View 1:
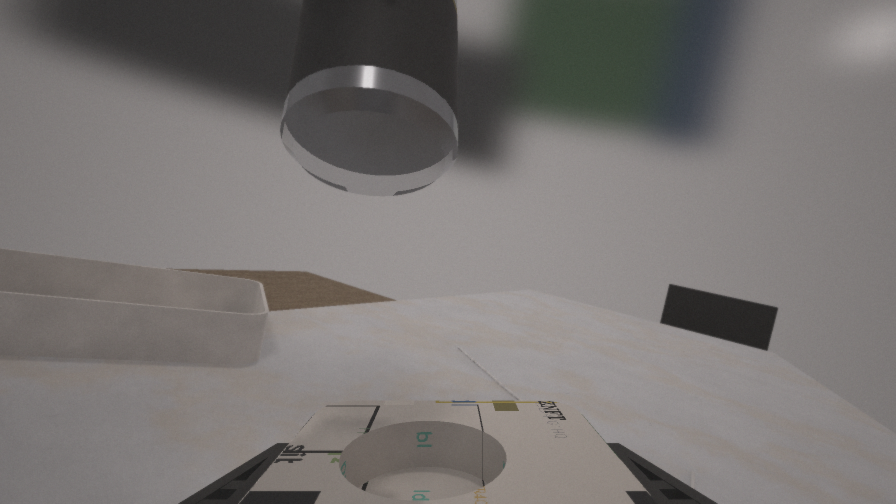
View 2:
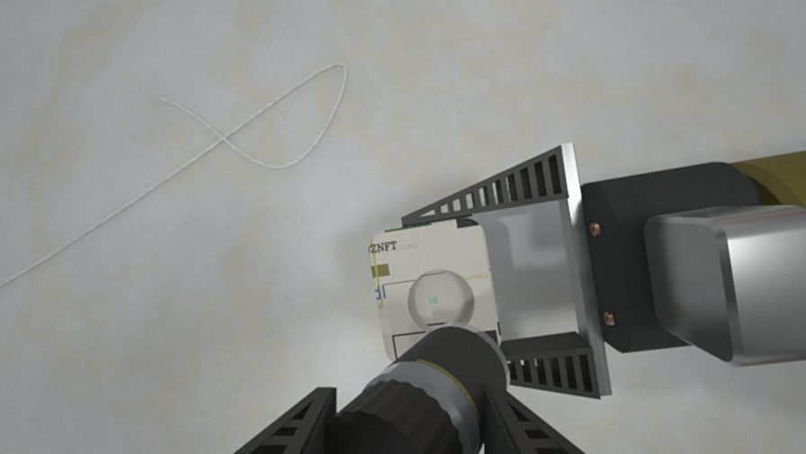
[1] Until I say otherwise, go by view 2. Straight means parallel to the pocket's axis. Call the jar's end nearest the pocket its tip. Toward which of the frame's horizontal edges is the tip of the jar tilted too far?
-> Toward the top edge
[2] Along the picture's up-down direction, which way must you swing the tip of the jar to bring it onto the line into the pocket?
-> Downward
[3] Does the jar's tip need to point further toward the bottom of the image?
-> Yes
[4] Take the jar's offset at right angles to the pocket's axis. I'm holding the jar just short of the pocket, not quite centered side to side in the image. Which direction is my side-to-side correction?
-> Leftward.
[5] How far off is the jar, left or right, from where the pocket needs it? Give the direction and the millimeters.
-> 8 mm right
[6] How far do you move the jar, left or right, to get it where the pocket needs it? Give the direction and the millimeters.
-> 8 mm left
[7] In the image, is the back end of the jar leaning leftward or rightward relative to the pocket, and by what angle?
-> Leftward, 20°
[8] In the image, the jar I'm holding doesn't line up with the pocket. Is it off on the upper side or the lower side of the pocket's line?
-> lower
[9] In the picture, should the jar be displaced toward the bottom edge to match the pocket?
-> No
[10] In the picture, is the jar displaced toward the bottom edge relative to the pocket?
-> Yes
